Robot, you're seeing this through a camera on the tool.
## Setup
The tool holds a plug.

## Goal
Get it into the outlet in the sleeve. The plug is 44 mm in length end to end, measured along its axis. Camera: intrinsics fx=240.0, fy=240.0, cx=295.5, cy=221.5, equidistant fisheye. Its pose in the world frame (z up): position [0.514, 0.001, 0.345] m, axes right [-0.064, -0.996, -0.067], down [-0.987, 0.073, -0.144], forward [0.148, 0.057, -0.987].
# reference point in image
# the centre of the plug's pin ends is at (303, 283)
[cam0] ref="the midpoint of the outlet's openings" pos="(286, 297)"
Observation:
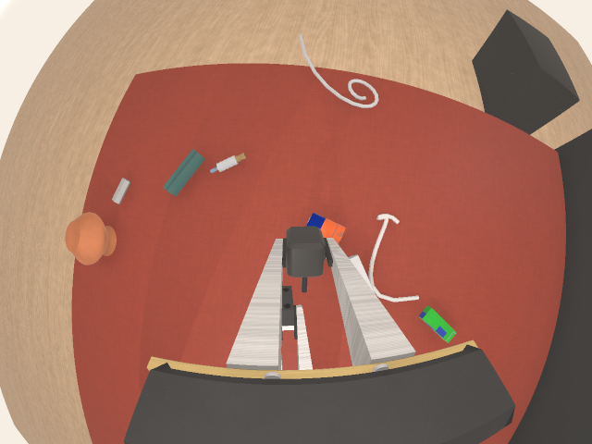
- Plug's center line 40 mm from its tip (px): (304, 239)
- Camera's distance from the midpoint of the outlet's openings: 18.7 cm
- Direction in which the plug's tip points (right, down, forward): [-0.01, 0.91, 0.41]
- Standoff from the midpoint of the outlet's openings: 5.0 mm
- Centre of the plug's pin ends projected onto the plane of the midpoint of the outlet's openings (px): (303, 288)
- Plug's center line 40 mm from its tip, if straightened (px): (304, 239)
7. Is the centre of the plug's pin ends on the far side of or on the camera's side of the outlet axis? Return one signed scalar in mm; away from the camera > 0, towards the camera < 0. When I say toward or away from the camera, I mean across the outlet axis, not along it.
+10.7
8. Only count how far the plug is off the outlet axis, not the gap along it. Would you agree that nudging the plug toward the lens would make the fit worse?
No
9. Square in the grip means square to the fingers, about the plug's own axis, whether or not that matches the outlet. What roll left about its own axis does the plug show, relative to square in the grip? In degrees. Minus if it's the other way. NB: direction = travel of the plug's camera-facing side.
0
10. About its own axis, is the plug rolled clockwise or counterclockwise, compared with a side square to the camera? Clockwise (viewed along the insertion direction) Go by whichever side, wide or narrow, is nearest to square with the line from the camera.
Counterclockwise
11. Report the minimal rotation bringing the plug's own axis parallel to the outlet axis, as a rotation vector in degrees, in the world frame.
[0, 0, 0]
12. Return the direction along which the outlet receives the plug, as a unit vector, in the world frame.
[-0.84, 0.10, -0.53]
